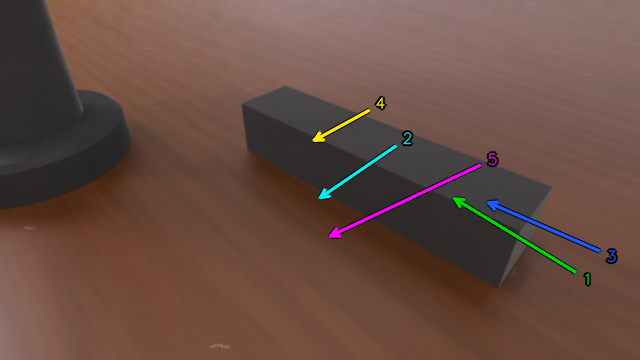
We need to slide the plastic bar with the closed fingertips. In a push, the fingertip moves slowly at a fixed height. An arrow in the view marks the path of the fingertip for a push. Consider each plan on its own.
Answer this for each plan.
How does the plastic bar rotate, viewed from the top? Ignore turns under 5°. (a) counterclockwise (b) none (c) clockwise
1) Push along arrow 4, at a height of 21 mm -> a
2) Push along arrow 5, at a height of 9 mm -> c
